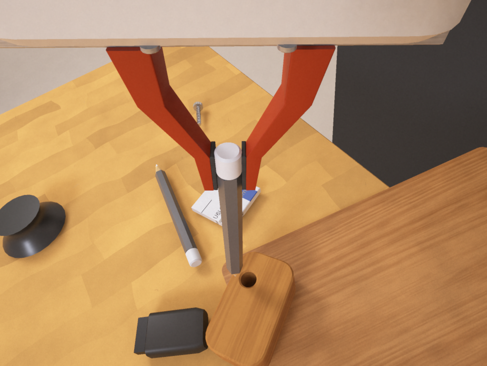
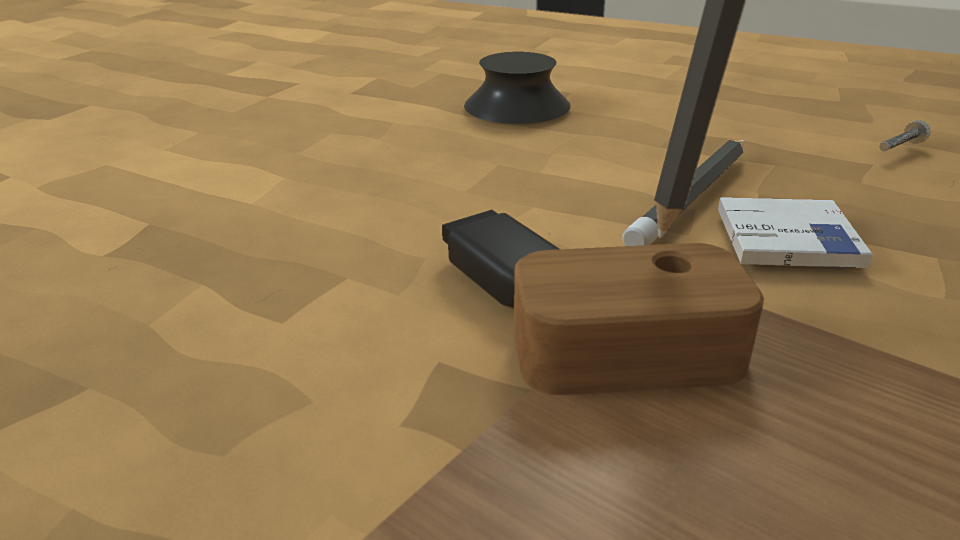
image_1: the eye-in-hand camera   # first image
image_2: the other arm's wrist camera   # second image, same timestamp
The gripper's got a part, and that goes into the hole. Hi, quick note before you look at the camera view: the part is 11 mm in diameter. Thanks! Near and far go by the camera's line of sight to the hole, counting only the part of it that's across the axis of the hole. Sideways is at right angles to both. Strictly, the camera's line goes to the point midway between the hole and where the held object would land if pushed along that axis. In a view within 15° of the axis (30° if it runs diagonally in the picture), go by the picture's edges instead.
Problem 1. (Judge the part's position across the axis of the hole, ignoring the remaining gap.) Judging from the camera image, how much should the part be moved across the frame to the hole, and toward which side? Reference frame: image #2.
5 mm toward the right

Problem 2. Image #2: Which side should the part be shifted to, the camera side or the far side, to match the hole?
The camera side, 7 mm.

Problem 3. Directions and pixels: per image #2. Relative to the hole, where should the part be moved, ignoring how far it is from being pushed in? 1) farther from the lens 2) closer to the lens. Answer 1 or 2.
2

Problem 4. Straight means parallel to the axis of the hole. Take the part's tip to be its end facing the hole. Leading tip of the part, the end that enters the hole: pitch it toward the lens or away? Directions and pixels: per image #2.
Toward the lens

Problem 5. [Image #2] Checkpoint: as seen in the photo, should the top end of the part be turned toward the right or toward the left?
left

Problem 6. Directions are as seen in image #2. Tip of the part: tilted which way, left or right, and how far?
6° to the left
